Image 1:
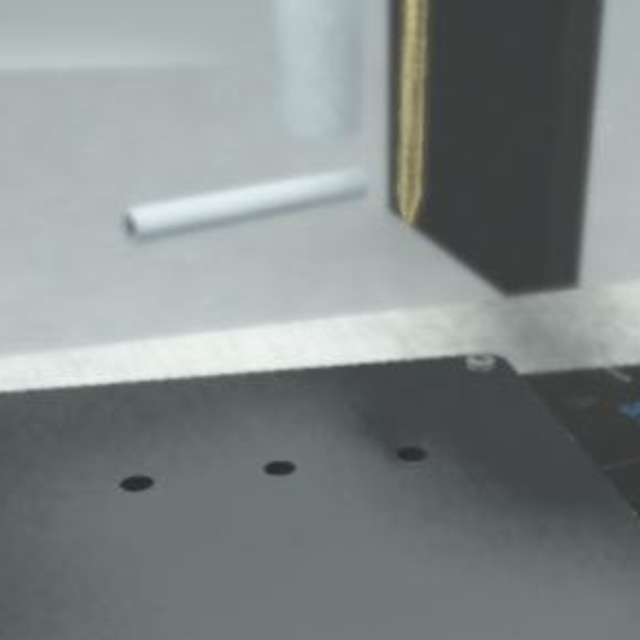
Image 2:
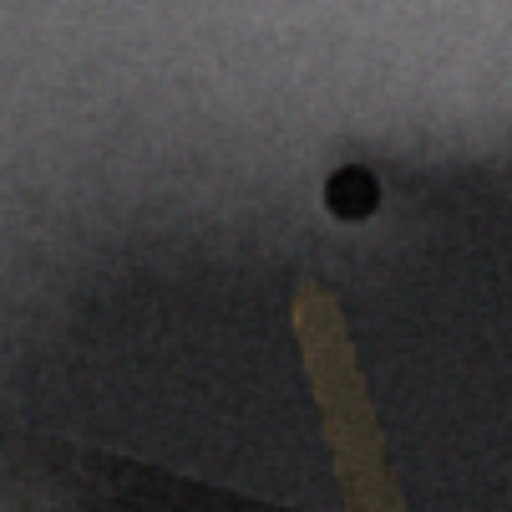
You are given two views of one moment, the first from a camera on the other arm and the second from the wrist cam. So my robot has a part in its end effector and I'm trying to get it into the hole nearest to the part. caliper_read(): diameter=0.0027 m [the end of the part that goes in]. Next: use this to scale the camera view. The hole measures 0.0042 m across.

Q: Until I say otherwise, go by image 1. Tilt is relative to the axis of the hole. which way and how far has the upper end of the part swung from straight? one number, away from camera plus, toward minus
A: +18°
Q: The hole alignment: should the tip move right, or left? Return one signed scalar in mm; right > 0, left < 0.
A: 0.9
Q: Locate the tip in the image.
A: [407, 229]
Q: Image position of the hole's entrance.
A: [412, 454]
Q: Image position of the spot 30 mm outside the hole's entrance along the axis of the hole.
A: [415, 235]
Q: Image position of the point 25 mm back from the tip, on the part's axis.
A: [414, 7]
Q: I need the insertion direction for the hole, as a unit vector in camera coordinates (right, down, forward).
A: [-0.06, 0.85, 0.52]
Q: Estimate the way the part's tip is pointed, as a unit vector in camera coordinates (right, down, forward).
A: [-0.06, 0.97, 0.24]
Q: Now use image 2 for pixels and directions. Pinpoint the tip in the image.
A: [306, 281]
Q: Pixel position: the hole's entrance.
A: [352, 193]
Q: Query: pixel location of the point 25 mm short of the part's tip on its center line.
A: [364, 471]
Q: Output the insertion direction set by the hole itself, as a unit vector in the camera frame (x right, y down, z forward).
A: [0.21, -0.21, 0.96]
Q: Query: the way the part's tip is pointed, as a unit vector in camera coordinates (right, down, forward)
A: [-0.05, -0.37, 0.93]
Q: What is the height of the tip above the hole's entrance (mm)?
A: 30.5 mm
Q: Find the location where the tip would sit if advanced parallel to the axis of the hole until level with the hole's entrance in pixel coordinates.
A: [363, 186]
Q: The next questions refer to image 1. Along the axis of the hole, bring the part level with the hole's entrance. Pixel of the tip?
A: [405, 452]
